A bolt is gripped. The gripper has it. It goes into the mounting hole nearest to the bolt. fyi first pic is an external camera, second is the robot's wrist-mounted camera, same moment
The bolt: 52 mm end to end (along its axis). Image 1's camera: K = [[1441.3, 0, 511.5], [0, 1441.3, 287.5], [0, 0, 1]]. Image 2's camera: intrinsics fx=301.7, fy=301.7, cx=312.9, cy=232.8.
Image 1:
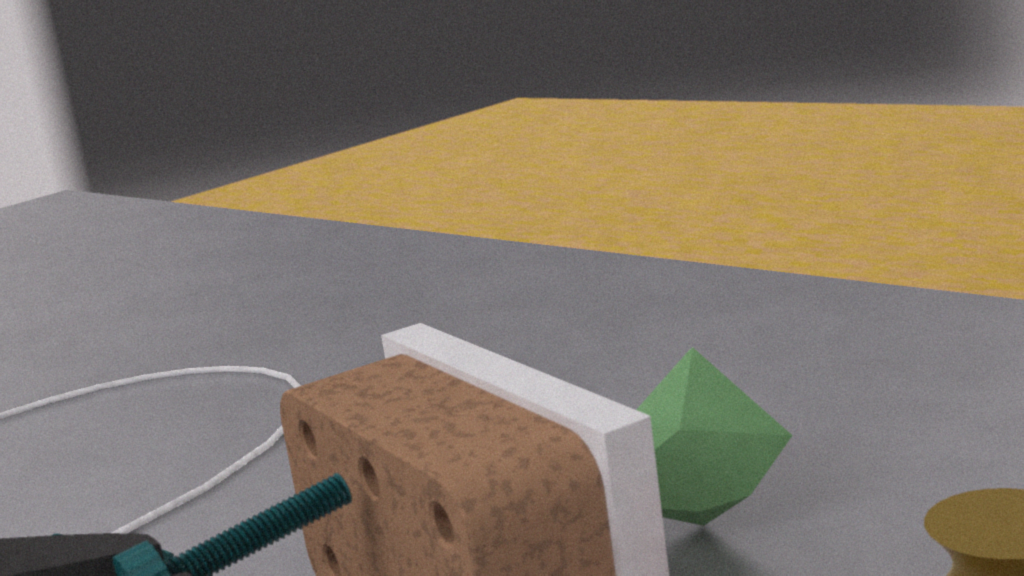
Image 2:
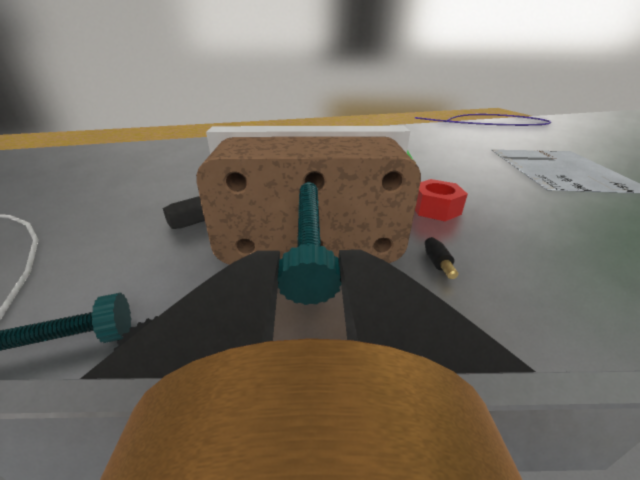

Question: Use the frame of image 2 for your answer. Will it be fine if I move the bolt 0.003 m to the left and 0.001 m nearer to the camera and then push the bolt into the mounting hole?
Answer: No. That move goes the wrong way. Swing the bolt's tail end 8 degrees nearer to the camera, pivoting on its tip. Shift the bolt 0.003 m to the right and 0.001 m nearer to the camera. Then guide it straight in.
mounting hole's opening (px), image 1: (368, 478)
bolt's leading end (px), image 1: (344, 487)
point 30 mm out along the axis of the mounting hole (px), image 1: (246, 523)
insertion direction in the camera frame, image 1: [0.84, -0.26, 0.47]
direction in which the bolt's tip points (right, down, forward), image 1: [0.81, -0.39, 0.43]
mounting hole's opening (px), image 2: (314, 182)
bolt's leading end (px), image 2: (308, 190)
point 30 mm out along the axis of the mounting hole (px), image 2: (316, 215)
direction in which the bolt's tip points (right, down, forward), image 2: [-0.02, -0.65, 0.76]
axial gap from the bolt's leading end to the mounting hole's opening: 0.005 m
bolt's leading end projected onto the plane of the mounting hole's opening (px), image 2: (308, 185)
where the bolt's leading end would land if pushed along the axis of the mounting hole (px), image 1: (364, 480)
